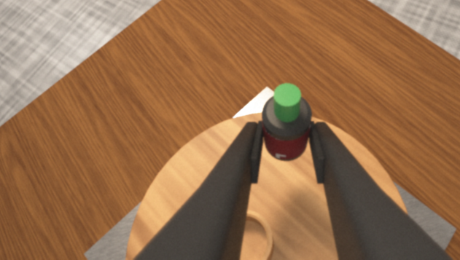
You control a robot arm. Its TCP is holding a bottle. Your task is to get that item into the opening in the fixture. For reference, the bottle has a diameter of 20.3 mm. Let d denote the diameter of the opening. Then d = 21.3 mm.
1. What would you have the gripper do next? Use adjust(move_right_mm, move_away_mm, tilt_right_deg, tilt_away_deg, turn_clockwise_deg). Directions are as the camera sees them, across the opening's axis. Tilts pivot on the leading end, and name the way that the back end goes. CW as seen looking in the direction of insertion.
adjust(-28.4, -33.5, -1, 0, 0)
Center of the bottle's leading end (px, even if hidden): (285,142)
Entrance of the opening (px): (243,240)
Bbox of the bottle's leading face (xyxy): [268, 127, 303, 158]
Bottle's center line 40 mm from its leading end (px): (287,97)
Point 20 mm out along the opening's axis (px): (237,232)
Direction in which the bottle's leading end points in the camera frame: [-0.01, 0.57, 0.82]

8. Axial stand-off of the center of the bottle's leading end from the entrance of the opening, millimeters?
Unclear from nearly end-on: roughly 10 to 27 mm. A look from the side would help.
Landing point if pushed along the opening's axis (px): (286,157)
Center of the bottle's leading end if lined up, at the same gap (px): (237,232)
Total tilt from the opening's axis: 1.2 degrees
